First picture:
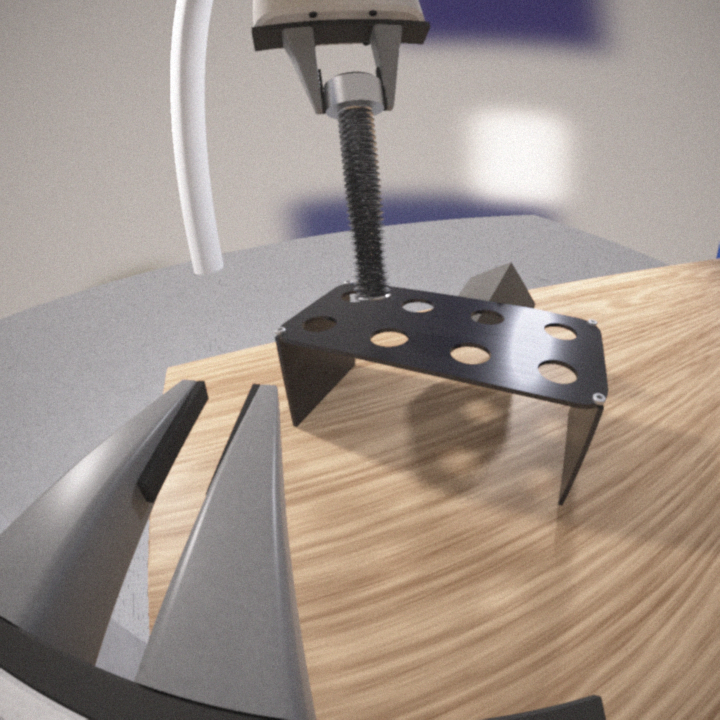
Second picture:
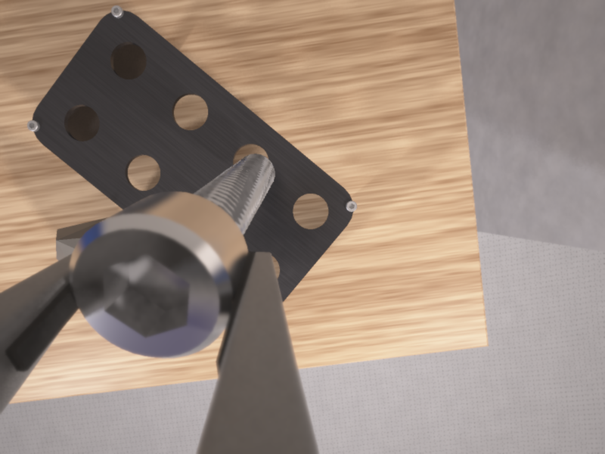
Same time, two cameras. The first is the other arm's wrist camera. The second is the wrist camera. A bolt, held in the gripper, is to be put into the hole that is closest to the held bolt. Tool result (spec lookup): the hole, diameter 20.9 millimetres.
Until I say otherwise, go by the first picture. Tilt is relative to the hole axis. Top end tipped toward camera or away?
away
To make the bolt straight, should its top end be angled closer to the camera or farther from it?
It should be angled closer to the camera.
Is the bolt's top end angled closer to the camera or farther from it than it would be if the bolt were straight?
It's angled farther from the camera.
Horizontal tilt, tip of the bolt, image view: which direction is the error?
Right
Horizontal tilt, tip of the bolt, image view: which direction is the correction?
Left
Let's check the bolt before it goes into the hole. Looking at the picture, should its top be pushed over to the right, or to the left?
Right
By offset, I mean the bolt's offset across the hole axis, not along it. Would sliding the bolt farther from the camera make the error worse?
Yes
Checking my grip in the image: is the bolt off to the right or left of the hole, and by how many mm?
Left, 7.9 mm
